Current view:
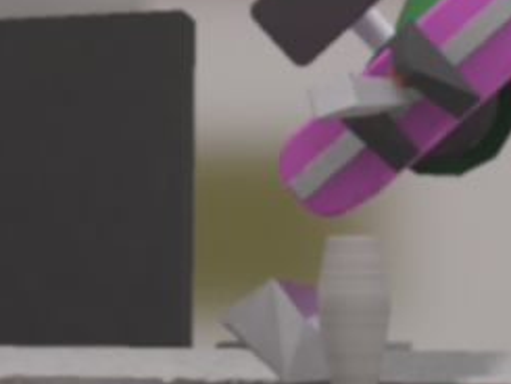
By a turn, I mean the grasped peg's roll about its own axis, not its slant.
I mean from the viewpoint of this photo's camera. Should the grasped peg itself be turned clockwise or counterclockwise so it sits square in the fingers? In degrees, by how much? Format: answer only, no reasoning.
23° counterclockwise
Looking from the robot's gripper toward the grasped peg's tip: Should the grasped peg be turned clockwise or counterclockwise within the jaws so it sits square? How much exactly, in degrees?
23° clockwise
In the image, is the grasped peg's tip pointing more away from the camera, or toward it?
Toward
